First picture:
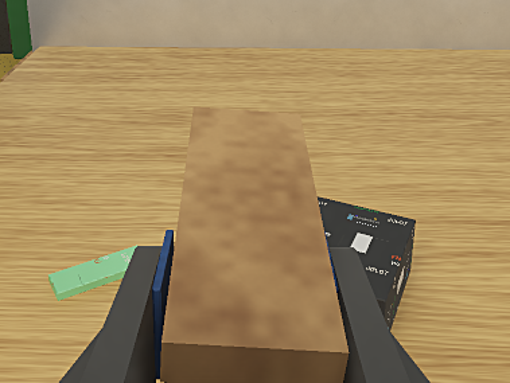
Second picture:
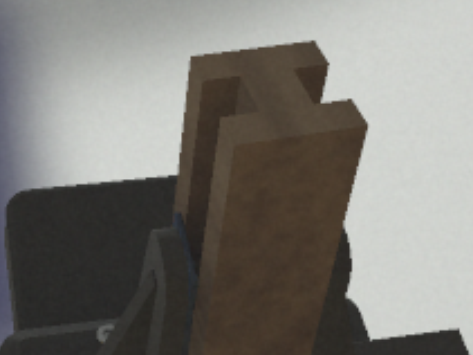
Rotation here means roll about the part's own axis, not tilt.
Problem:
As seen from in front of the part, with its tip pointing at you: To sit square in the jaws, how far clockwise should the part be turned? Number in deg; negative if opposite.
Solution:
+4.7

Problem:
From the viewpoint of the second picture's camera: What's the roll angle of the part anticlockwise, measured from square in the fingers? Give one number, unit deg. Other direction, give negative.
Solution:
+4.7

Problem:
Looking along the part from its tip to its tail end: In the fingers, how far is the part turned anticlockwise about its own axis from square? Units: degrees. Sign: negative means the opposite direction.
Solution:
+4.7

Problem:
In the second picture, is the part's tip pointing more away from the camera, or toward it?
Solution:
Toward

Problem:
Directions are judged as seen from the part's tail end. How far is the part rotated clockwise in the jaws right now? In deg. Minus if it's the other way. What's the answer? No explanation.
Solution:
+4.7
